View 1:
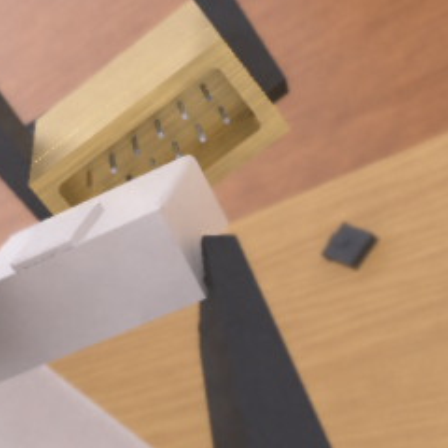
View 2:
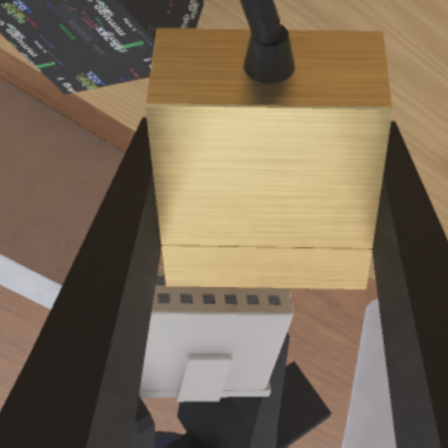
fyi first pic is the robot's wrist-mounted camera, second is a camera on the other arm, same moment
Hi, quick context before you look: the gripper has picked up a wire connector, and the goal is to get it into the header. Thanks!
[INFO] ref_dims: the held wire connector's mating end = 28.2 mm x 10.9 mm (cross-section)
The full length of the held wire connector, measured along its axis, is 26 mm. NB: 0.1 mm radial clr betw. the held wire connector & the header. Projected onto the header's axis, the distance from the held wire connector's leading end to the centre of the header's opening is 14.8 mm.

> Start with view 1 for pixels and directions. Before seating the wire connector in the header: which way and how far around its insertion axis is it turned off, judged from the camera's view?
clockwise 10°
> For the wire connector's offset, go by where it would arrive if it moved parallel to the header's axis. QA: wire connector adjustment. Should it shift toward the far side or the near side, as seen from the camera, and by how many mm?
Near side, 5 mm
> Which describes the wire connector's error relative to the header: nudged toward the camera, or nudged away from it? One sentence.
It's nudged away from the camera.
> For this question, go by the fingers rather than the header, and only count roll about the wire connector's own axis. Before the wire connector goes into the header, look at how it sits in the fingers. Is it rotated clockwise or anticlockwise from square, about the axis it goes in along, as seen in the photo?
It's rotated anticlockwise from square.
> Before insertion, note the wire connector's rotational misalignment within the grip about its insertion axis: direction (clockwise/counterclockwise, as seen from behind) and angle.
Counterclockwise, 28°
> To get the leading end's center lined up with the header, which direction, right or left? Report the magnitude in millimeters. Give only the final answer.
Right, 7 mm
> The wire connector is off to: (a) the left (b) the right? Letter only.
a
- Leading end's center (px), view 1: [116, 231]
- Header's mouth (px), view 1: [158, 157]
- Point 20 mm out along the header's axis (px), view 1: [168, 196]
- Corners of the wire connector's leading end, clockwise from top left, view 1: [7, 236], [192, 151], [231, 226], [45, 306]
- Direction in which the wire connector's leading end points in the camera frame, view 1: [0.28, -0.32, 0.91]
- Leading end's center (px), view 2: [218, 290]
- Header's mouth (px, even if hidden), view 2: [266, 248]
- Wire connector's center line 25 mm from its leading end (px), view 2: [194, 371]
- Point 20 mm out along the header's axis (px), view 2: [265, 311]
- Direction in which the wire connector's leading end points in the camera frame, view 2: [0.22, -0.77, -0.60]
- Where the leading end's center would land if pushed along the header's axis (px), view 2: [216, 242]
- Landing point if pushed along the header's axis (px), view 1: [113, 200]
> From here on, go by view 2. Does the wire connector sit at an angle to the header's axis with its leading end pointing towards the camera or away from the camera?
Away
